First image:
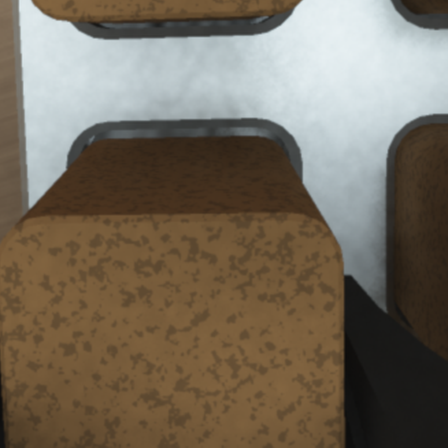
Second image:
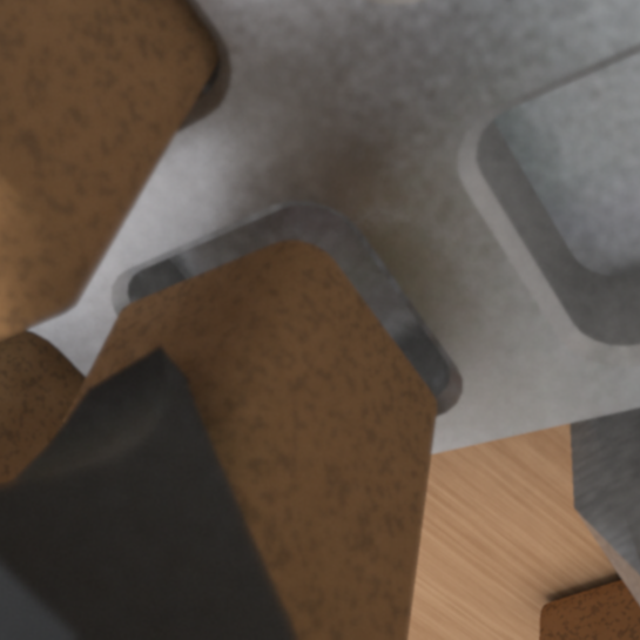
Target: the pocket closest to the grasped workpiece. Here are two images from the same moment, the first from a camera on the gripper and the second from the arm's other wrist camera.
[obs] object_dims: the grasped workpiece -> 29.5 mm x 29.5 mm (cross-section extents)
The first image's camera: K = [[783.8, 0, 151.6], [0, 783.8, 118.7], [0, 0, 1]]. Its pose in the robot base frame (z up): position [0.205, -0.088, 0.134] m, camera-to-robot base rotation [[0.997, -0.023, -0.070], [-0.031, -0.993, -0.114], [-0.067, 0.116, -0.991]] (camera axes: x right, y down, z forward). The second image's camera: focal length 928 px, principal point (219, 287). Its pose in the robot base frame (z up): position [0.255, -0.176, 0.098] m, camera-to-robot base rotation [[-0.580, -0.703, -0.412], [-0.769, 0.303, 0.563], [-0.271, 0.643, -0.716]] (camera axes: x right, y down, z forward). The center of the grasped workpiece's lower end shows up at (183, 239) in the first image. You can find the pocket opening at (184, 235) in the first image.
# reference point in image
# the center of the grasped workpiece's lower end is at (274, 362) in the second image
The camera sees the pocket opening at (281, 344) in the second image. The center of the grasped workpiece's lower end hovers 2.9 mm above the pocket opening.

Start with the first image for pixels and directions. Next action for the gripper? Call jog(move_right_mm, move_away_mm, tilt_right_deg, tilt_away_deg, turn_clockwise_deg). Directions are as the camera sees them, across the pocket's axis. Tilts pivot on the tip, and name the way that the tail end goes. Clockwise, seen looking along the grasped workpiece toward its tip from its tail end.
jog(0.1, 0.3, 0, -1, 0)
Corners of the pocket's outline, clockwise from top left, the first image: (75, 132), (291, 127), (293, 337), (83, 338)
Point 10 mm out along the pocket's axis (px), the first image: (183, 255)
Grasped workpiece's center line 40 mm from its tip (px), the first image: (172, 360)
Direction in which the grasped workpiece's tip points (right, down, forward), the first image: [0.07, -0.13, 0.99]
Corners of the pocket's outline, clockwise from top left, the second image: (105, 291), (321, 198), (465, 399), (252, 454)
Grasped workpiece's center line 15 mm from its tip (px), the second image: (242, 464)
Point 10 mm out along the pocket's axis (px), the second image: (261, 407)
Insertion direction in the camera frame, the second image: [0.27, -0.64, 0.72]
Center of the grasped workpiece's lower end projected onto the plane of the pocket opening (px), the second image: (280, 345)
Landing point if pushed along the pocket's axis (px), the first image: (184, 233)
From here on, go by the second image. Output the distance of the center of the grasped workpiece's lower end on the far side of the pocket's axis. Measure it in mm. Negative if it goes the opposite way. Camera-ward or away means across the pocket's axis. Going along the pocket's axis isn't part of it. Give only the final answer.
0.3
